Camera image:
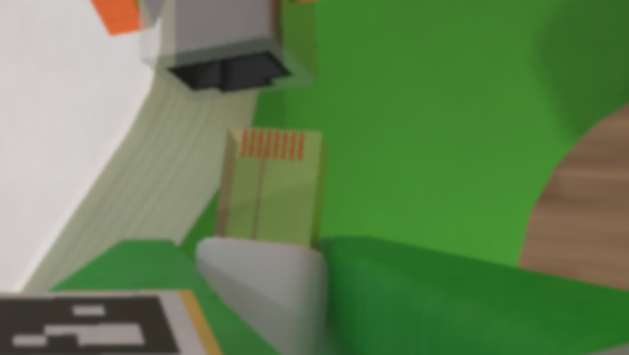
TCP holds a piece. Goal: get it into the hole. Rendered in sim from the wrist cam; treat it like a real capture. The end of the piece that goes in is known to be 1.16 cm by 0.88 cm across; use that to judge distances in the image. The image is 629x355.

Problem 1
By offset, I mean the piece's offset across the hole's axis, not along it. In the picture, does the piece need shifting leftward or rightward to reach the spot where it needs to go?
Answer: It needs shifting leftward.

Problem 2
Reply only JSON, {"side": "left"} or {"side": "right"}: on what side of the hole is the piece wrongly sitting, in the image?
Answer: {"side": "right"}

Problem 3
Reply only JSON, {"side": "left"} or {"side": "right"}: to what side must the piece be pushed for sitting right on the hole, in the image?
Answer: {"side": "left"}

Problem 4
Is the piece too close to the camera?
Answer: Yes.

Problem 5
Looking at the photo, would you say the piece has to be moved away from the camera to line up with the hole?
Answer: Yes

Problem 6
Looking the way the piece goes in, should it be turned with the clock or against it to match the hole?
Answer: Against it

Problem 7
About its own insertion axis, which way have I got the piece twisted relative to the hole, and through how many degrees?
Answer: Clockwise, through 11 degrees.

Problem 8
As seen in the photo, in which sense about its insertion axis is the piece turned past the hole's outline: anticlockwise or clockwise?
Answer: clockwise

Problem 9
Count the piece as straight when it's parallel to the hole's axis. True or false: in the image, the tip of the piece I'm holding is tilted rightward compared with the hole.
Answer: True

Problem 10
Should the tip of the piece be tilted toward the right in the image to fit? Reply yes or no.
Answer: no
